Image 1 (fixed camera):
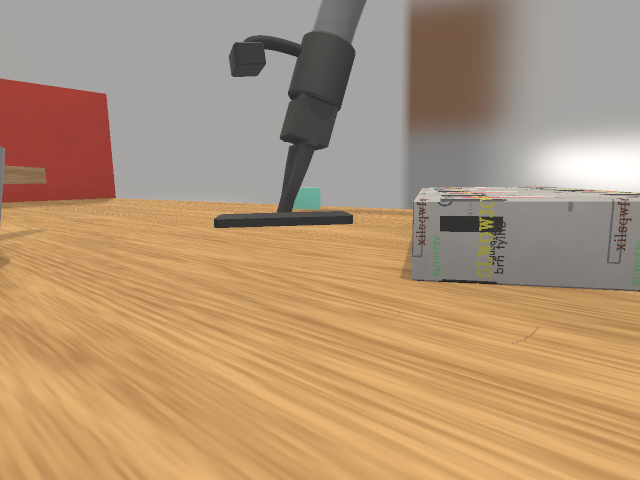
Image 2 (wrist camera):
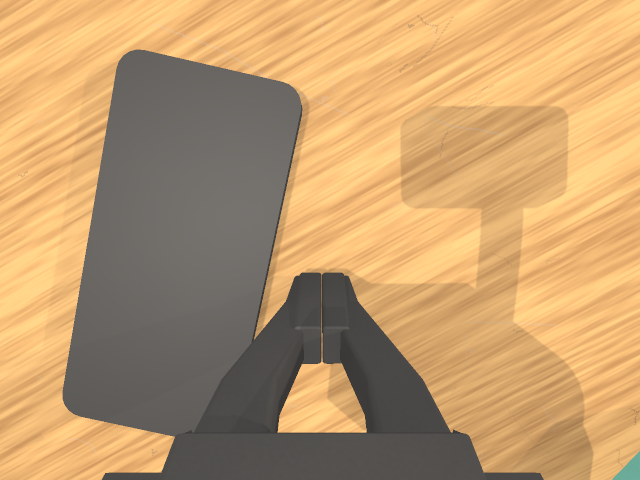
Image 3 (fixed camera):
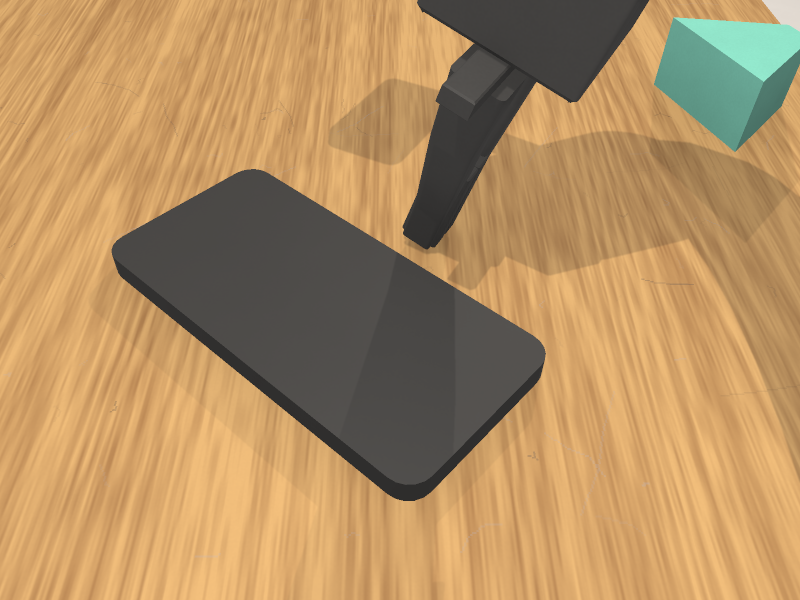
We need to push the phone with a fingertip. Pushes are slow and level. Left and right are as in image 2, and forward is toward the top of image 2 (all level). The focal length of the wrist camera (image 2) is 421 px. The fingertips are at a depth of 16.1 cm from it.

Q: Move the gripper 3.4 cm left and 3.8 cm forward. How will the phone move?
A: It slides, and turns counterclockwise by about 25° (seen from above).
